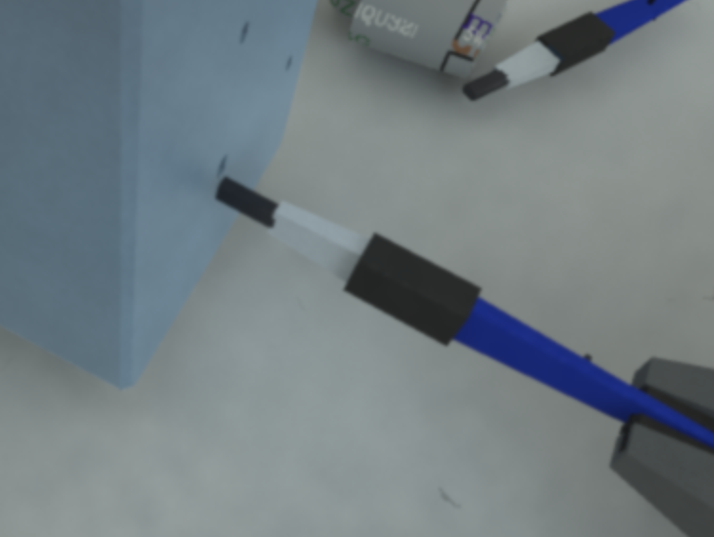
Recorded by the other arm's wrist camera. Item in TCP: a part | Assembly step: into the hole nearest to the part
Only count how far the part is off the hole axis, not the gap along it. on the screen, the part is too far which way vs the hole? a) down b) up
a
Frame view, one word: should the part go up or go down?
up
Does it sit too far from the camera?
No.
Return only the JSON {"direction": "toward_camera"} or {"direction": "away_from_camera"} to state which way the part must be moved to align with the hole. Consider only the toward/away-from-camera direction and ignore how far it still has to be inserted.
{"direction": "away_from_camera"}
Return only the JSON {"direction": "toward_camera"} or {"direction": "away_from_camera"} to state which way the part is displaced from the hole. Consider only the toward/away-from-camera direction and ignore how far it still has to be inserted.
{"direction": "toward_camera"}
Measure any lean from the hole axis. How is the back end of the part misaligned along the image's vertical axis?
Tilted down
